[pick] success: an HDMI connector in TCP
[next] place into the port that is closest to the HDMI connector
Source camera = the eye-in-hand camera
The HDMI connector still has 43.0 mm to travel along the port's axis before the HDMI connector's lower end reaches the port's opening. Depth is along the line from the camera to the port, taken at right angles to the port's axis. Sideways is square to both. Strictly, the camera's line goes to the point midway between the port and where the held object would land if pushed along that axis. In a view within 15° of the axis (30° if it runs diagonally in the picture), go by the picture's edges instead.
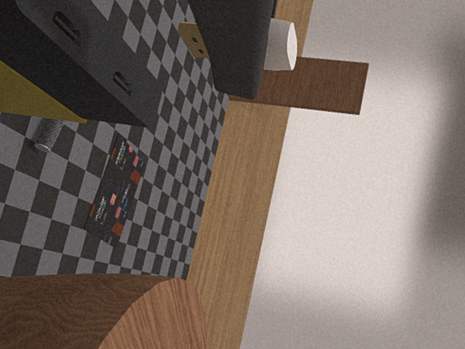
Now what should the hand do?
It's lined up and straight, so guide it straight in.
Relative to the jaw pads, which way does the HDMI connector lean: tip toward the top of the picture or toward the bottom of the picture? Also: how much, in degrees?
0°
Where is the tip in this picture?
(186, 38)
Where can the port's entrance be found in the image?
(68, 27)
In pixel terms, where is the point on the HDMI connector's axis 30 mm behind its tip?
(279, 46)
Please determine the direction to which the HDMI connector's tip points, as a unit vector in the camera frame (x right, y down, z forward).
[-0.96, -0.17, 0.21]
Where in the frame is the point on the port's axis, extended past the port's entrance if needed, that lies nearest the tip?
(187, 38)
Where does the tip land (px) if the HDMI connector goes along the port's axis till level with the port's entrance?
(68, 27)
